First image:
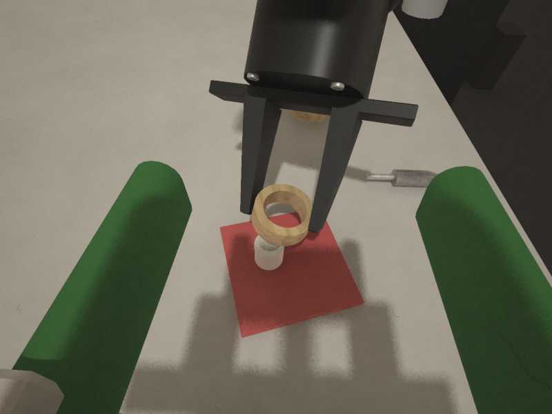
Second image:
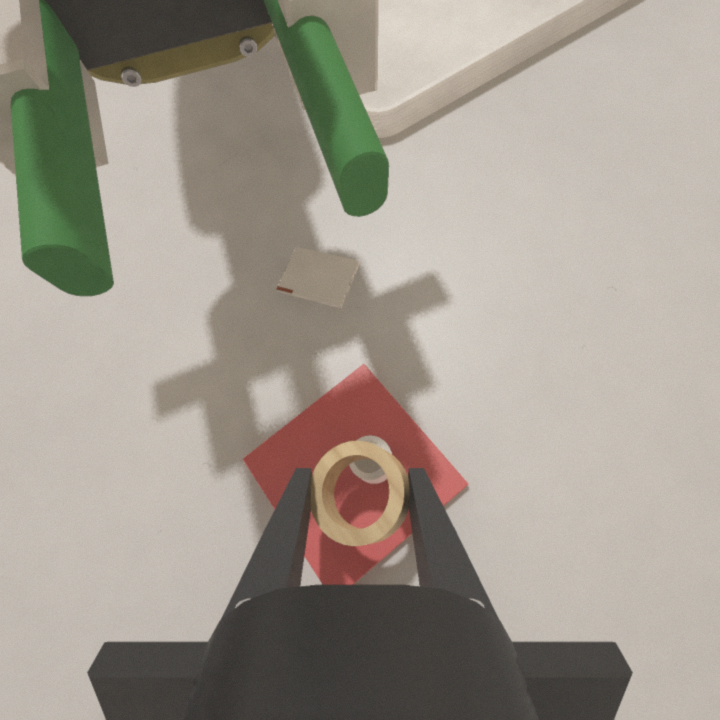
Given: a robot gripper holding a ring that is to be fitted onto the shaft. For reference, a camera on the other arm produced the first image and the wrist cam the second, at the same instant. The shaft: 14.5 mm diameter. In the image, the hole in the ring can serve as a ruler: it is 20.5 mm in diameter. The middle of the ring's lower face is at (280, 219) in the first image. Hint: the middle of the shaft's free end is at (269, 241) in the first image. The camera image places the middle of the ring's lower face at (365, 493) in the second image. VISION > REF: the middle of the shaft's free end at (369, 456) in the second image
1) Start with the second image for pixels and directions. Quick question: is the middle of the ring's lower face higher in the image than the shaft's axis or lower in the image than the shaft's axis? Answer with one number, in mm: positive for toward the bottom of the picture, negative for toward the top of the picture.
12
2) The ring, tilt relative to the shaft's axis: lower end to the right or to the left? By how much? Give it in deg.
10° right
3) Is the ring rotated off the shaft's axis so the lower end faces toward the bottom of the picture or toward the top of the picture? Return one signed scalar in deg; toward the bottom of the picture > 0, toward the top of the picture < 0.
0
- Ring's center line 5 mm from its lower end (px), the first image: (282, 214)
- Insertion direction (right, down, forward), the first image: [-0.04, 0.62, 0.79]
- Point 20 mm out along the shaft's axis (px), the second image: (360, 446)
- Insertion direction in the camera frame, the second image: [0.14, 0.36, 0.92]
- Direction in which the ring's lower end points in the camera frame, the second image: [0.31, 0.34, 0.89]
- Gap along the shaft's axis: 4 mm
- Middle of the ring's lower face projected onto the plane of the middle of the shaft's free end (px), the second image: (366, 493)
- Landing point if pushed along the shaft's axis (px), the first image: (280, 224)
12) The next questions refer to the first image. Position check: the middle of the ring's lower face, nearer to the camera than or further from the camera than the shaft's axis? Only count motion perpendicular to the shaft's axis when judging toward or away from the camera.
Further
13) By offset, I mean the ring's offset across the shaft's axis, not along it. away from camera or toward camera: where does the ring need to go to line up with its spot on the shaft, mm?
toward camera, 11 mm
